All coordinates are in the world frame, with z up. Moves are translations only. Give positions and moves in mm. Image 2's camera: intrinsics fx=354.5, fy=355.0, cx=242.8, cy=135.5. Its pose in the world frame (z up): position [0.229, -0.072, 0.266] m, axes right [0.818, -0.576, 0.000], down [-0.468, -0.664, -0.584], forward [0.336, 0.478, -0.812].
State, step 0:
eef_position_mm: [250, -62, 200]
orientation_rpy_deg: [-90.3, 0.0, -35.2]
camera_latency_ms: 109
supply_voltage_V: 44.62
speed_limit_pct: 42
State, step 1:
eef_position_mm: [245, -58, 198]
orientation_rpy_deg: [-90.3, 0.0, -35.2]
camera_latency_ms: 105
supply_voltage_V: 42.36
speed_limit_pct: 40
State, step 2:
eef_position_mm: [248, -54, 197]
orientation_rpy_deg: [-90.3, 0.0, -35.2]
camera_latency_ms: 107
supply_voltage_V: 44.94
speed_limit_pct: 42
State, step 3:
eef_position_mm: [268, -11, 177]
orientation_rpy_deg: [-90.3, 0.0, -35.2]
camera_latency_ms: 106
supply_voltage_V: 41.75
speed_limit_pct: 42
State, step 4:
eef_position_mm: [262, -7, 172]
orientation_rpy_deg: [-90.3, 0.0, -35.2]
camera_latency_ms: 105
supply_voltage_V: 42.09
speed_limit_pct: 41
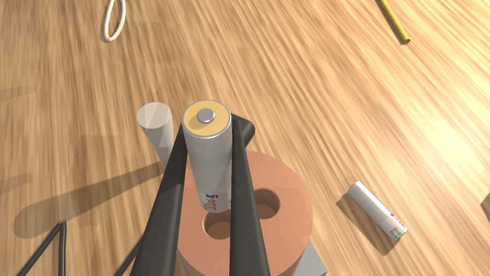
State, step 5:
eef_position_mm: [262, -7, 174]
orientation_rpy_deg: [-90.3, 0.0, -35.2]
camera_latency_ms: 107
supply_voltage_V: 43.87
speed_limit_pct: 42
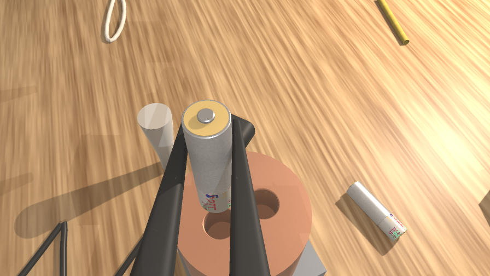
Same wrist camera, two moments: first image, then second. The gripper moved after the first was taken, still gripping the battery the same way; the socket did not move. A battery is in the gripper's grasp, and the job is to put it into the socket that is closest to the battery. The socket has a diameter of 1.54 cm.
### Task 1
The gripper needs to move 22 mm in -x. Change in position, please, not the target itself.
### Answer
[-22, 0, 0]
